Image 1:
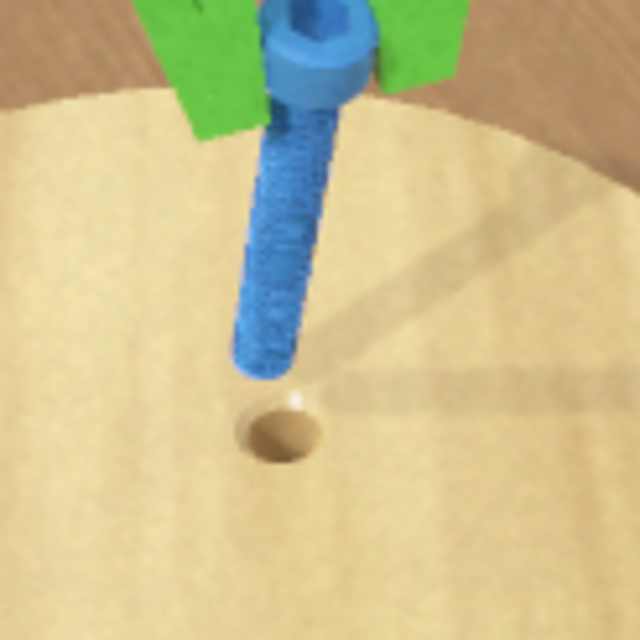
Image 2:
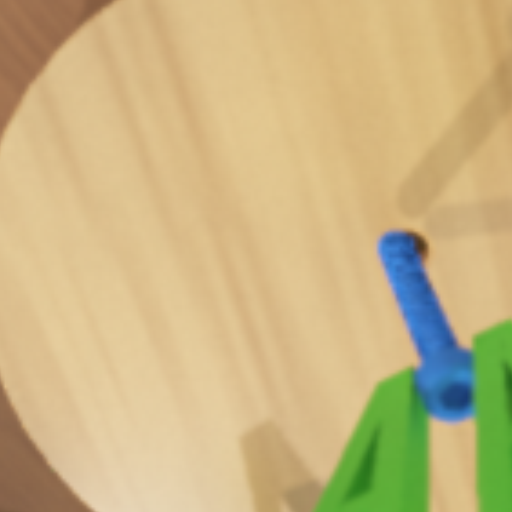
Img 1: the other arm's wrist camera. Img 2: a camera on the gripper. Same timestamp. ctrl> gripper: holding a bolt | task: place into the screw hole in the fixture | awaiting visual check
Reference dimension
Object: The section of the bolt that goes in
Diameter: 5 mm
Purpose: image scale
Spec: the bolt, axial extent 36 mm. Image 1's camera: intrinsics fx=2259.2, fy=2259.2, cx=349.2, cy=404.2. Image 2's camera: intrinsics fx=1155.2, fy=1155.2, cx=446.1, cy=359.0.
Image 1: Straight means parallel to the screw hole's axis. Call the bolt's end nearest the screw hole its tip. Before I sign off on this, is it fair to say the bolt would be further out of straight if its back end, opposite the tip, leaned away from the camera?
No

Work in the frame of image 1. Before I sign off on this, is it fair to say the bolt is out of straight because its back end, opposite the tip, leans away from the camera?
No

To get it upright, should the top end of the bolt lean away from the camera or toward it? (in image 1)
away

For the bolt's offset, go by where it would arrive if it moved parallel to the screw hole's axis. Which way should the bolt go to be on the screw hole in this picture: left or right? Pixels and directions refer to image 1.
right

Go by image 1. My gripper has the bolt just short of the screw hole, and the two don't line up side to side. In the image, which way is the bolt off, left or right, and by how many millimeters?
Left, 0.8 mm

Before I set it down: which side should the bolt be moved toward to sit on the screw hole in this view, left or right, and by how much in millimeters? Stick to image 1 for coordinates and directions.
Right, 0.8 millimeters

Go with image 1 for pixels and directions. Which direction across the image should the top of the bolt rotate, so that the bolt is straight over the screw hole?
Left

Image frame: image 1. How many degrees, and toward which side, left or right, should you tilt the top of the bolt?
10 degrees, left

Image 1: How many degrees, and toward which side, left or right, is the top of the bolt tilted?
10 degrees, right

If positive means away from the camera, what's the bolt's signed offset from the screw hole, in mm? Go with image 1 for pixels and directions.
+3.2 mm

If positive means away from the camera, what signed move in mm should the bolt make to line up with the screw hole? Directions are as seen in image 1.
-3.2 mm
